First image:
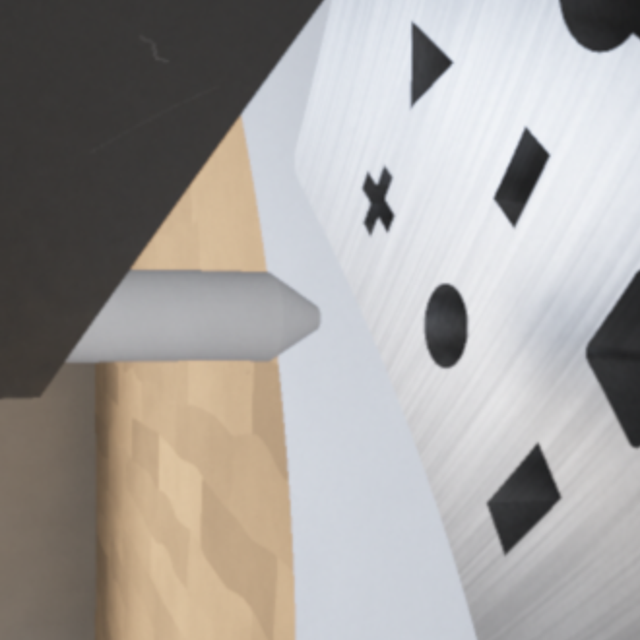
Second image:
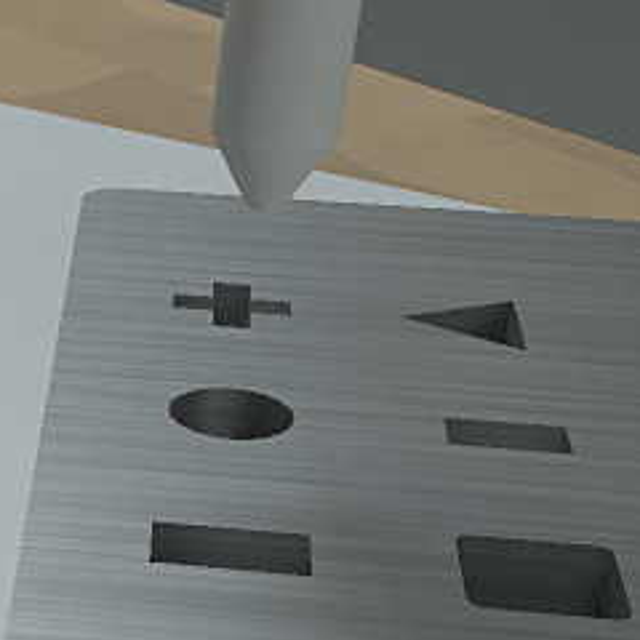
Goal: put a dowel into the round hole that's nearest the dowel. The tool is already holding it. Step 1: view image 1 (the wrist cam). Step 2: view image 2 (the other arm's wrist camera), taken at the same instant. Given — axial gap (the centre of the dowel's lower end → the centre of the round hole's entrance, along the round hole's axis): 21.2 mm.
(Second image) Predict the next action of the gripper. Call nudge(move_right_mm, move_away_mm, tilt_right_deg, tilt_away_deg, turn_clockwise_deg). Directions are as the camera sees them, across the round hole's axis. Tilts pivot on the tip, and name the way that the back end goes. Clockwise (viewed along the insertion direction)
nudge(-0.3, -0.1, 0, 0, 0)
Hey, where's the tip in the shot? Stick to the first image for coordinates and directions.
(316, 318)
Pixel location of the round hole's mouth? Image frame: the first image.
(445, 325)
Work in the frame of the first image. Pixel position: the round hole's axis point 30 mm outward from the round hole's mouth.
(255, 318)
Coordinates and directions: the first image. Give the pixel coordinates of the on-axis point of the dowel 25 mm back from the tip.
(135, 315)
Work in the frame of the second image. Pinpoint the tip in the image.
(263, 206)
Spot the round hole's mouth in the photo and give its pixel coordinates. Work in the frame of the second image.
(231, 413)
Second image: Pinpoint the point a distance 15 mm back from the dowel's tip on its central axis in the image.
(287, 44)
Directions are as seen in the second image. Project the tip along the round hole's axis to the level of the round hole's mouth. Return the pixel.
(234, 413)
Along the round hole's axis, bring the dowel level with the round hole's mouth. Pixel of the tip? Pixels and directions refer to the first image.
(445, 324)
